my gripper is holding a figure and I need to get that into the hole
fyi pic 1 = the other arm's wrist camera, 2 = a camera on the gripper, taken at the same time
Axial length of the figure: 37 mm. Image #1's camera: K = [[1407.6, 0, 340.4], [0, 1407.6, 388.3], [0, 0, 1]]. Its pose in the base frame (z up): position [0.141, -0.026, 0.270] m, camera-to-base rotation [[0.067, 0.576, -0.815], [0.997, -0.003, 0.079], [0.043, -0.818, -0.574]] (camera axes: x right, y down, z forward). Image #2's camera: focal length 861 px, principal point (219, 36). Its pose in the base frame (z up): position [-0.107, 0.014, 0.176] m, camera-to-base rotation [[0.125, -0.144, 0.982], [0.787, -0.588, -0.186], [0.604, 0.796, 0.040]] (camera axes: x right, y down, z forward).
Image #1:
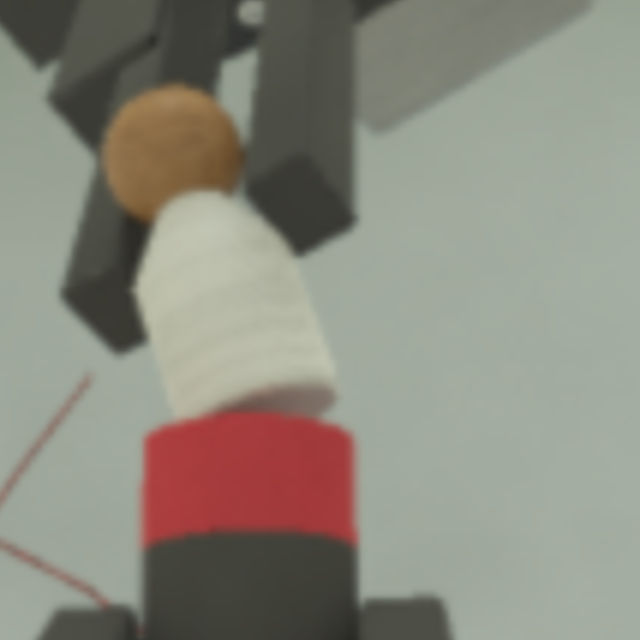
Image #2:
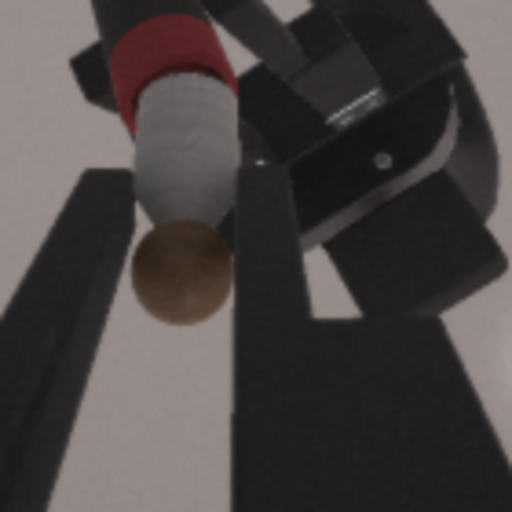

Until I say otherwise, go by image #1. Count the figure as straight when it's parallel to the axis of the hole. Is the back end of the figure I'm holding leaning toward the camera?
No.
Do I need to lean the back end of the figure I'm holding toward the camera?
Yes.
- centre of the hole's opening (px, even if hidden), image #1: (249, 443)
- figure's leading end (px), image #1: (263, 419)
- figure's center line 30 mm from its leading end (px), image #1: (175, 160)
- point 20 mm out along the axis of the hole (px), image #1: (247, 253)
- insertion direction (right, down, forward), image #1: [0.03, 0.95, -0.31]
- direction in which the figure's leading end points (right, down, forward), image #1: [0.32, 0.90, -0.31]
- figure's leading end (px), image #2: (188, 104)
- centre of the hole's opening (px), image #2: (180, 100)
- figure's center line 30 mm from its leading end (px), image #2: (182, 270)
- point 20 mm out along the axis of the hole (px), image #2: (210, 187)
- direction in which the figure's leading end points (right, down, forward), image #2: [0.00, -0.72, 0.70]
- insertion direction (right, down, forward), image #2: [-0.26, -0.59, 0.76]
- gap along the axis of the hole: 2.6 mm
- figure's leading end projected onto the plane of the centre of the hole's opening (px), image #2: (184, 93)
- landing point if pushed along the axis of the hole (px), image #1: (264, 445)
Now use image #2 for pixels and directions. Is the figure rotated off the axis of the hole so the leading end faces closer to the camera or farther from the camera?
closer
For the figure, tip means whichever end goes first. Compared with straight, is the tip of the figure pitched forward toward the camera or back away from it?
The tip is pitched forward toward the camera.
